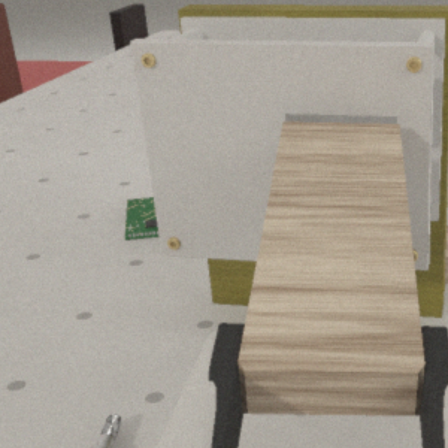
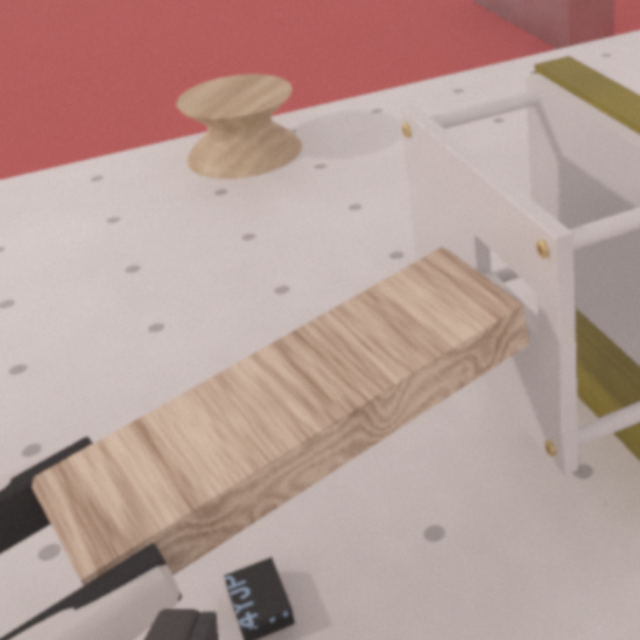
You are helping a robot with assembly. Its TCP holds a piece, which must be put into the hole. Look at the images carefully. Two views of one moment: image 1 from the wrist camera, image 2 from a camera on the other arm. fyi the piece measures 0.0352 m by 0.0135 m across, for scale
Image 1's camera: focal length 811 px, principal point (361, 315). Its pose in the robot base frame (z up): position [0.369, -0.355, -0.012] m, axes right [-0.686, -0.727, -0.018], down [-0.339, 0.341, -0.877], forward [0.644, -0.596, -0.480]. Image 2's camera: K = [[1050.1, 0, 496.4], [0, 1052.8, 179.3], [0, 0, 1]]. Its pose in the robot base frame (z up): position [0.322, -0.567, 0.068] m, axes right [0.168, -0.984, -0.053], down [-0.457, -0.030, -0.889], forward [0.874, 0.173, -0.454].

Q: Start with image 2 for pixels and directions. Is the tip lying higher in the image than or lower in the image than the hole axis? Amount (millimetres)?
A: 0.6 mm lower

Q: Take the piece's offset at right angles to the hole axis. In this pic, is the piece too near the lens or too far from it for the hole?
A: Too near

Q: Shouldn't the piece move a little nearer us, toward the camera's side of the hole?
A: No

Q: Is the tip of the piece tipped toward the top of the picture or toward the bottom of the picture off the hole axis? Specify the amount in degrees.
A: 12° up

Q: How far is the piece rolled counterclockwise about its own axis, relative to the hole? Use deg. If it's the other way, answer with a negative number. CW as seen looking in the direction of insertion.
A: -3

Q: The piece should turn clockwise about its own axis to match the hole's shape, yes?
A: No

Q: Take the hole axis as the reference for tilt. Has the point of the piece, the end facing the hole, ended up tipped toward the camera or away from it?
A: Away from it

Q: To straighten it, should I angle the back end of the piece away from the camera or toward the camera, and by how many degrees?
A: Away from the camera, 3 degrees
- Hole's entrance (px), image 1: (341, 136)
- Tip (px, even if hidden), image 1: (341, 142)
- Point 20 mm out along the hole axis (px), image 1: (328, 156)
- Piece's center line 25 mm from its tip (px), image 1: (339, 179)
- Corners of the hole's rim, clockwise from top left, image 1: (284, 113), (397, 116), (396, 159), (287, 156)
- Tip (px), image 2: (487, 292)
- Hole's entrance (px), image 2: (505, 284)
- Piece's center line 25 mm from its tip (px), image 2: (410, 338)
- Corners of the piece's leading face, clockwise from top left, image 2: (448, 249), (523, 304), (528, 337), (454, 281)
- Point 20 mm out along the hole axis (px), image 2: (437, 306)
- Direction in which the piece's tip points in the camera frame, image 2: [0.78, -0.43, 0.45]
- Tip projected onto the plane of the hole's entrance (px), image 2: (507, 285)
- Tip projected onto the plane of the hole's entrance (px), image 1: (344, 136)
